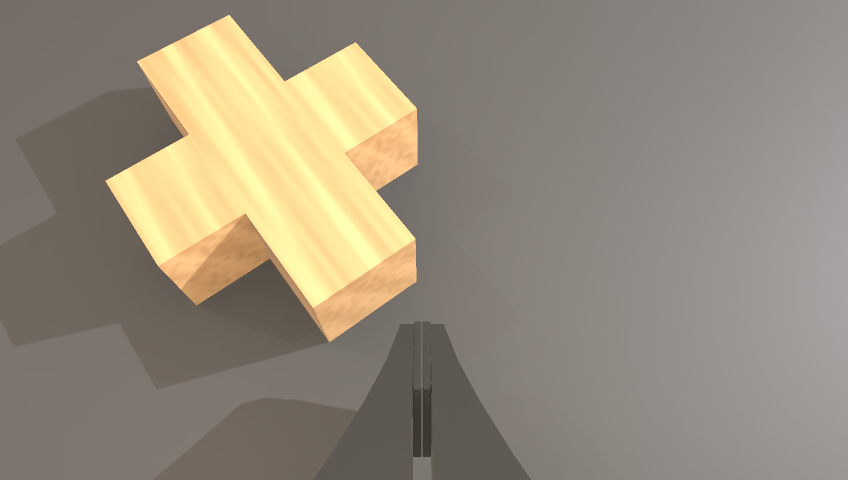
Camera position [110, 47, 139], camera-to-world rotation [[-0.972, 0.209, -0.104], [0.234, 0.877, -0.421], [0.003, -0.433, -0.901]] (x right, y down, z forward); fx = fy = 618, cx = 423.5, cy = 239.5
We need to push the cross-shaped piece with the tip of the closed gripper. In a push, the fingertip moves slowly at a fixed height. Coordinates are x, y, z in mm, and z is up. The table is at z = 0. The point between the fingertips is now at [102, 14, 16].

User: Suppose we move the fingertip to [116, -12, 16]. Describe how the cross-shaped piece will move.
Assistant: It slides along with almost no turn.

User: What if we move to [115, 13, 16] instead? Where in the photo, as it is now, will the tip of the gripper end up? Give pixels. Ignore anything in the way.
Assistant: [360, 358]

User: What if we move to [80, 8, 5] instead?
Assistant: [509, 316]

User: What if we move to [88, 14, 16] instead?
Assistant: [489, 335]
